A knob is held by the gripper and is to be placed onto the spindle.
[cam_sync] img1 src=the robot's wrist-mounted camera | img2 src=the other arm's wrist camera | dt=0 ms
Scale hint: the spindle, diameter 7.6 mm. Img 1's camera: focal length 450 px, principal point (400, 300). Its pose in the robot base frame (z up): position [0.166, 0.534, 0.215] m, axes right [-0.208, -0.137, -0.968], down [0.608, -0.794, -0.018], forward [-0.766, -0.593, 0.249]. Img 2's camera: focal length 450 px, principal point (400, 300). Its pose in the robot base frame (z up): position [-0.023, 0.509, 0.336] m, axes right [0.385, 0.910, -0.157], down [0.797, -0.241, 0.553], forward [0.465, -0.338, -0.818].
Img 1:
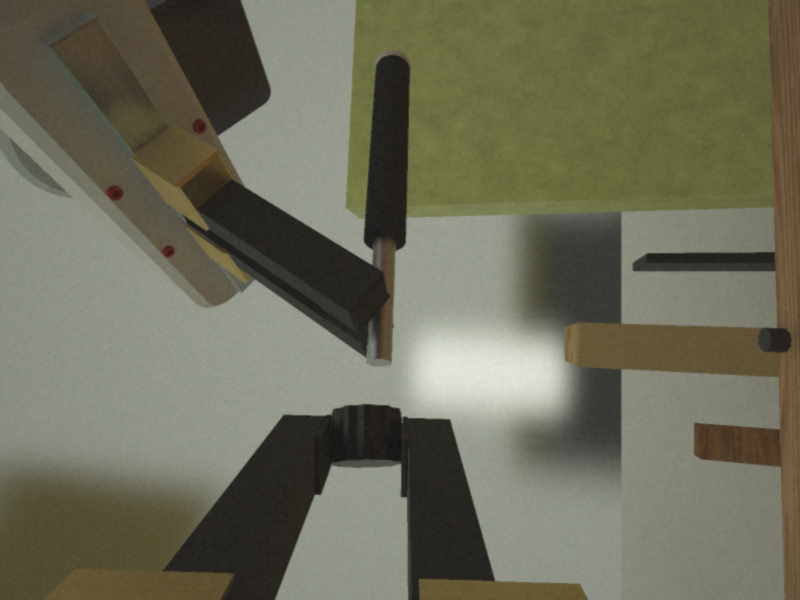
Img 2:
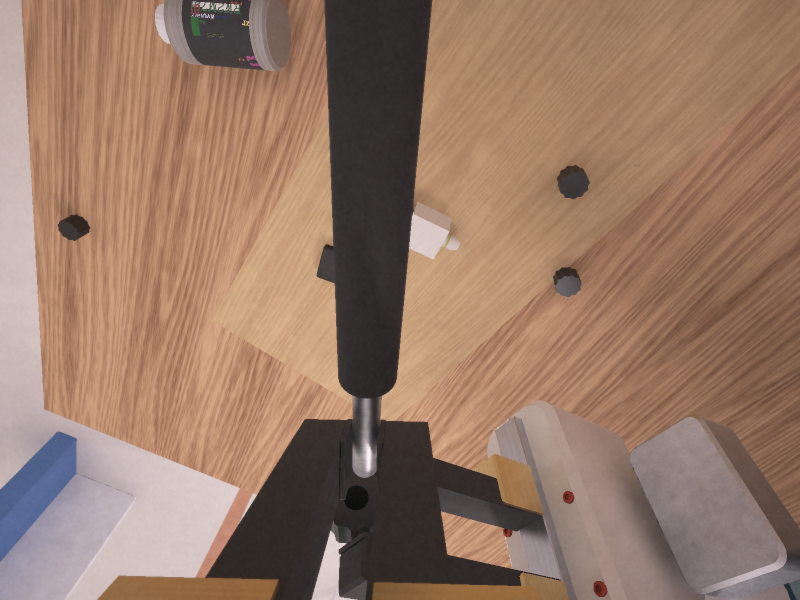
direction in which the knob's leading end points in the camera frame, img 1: [-0.02, -0.90, 0.44]
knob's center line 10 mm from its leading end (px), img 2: (356, 510)
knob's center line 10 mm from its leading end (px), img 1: (366, 448)
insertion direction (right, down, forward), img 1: [0.03, -0.90, 0.43]
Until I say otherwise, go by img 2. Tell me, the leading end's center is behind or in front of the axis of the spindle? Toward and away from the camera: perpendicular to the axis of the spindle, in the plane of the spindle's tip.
in front
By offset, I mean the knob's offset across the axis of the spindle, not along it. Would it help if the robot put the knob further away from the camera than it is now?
Yes
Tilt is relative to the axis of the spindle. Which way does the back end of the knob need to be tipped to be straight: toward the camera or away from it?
The back end needs to be tipped toward the camera.
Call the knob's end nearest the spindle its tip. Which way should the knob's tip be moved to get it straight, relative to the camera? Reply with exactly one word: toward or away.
away
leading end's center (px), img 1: (366, 411)
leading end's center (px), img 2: (356, 497)
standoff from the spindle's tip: 13.9 mm
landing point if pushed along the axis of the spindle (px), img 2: (356, 475)
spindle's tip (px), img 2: (365, 466)
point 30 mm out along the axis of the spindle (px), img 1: (373, 471)
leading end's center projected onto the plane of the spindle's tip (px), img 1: (369, 365)
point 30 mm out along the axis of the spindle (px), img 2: (363, 511)
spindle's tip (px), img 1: (379, 362)
